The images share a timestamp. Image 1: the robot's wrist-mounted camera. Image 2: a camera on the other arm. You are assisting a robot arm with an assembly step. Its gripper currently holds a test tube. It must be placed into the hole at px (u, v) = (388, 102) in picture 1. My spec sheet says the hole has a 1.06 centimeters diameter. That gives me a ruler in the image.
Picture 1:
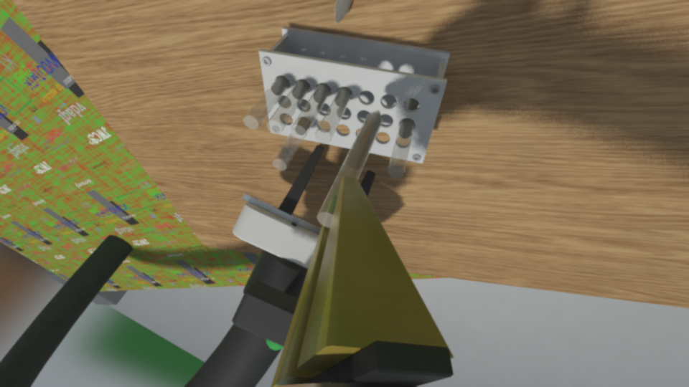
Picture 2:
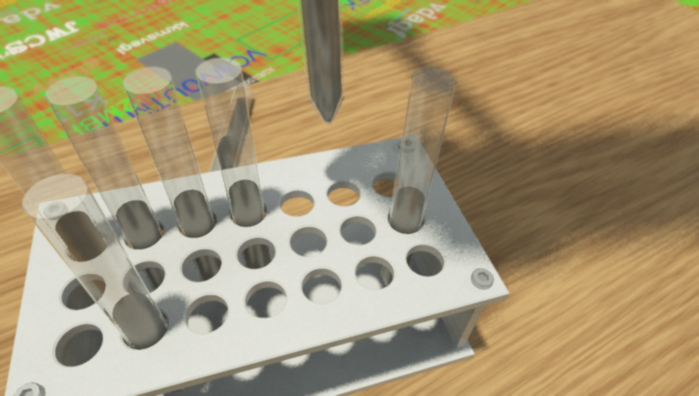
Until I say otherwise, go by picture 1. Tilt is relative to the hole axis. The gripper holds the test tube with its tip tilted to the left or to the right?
The tip is tilted to the right.
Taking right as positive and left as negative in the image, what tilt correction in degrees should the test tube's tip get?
-3°
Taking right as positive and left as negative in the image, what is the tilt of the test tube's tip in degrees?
3°
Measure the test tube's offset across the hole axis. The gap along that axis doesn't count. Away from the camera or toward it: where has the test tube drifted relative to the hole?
Toward it
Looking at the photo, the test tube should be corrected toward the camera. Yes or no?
No
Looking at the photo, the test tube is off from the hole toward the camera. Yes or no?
Yes
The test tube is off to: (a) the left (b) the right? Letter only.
a
